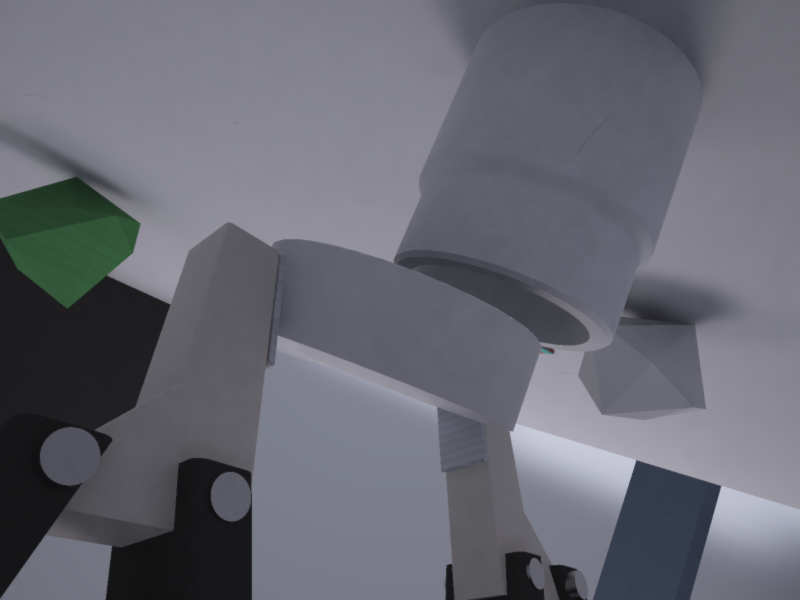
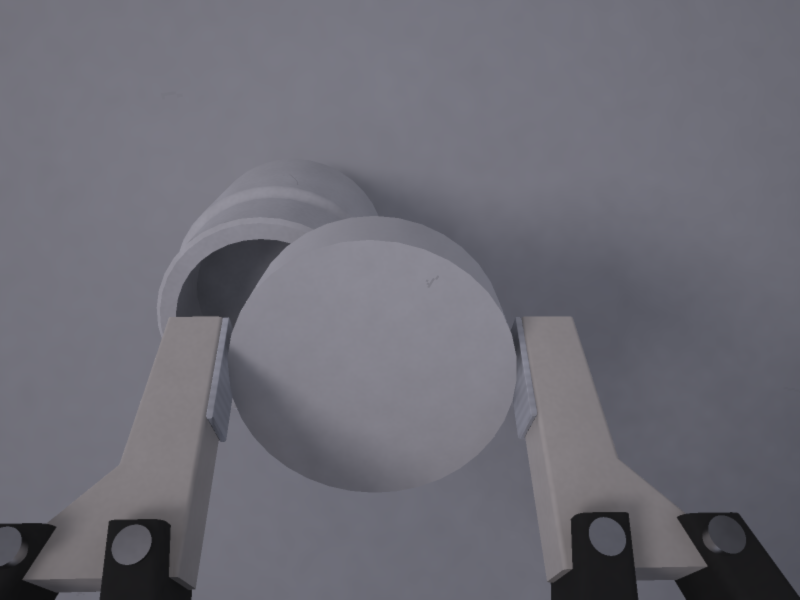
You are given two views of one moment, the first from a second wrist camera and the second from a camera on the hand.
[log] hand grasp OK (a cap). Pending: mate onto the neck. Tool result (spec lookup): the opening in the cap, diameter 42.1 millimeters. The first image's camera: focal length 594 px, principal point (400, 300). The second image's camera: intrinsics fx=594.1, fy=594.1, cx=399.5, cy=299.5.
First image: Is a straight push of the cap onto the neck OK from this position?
No. Tilt the cap's back end 2° closer to the camera, pivoting on its leading end. Move the cap 15 mm right and 14 mm farther from the camera. Then slide it straight on.

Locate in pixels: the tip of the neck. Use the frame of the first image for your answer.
(496, 307)

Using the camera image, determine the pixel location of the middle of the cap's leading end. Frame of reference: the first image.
(404, 300)

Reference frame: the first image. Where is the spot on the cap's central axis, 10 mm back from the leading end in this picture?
(382, 359)

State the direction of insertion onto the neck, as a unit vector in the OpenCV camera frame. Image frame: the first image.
[0.38, -0.90, 0.21]

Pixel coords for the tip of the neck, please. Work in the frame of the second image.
(268, 325)

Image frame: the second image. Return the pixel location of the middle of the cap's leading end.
(375, 339)

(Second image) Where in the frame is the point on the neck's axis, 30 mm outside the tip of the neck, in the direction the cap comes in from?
(234, 418)

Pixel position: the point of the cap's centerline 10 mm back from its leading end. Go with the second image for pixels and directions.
(373, 367)

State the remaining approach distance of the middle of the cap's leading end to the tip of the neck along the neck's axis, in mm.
8 mm

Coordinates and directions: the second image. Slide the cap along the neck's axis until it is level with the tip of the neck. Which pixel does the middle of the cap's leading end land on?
(375, 320)

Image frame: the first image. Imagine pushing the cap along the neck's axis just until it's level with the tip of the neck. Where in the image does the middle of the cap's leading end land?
(423, 256)

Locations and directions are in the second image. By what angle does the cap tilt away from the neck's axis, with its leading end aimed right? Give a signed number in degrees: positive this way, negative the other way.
2

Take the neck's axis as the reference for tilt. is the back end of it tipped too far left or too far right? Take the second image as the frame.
left
